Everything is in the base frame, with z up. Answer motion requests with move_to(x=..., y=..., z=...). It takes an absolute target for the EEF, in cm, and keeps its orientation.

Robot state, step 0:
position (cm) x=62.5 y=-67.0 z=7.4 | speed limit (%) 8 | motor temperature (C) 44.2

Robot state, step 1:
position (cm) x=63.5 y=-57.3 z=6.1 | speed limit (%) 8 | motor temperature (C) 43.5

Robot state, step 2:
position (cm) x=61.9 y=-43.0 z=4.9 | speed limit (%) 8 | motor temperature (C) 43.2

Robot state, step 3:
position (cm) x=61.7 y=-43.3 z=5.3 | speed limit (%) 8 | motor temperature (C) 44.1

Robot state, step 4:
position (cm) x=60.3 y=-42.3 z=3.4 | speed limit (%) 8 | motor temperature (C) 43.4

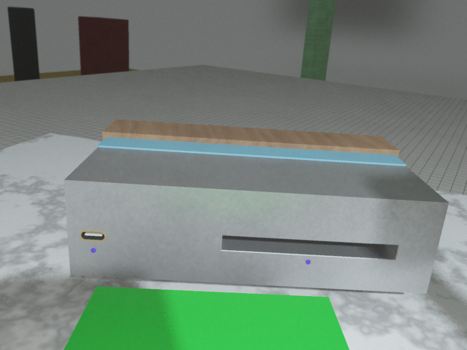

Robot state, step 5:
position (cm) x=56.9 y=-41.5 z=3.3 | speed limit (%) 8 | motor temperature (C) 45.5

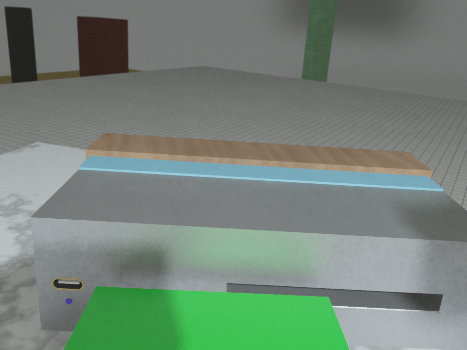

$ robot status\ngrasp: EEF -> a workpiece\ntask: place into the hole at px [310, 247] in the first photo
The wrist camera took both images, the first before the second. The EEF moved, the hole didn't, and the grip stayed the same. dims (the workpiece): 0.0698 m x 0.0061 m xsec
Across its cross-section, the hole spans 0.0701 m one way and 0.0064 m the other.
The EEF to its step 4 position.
move_to(x=60.3, y=-42.3, z=3.4)
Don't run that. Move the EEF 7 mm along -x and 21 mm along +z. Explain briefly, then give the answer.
Now at x=56.9 y=-41.5 z=3.3
Move by x=-0.7 y=0.0 z=2.1
x: 56.9 - 0.7 = 56.2
y: -41.5 + 0.0 = -41.5
z: 3.3 + 2.1 = 5.4
Answer: move_to(x=56.2, y=-41.5, z=5.4)
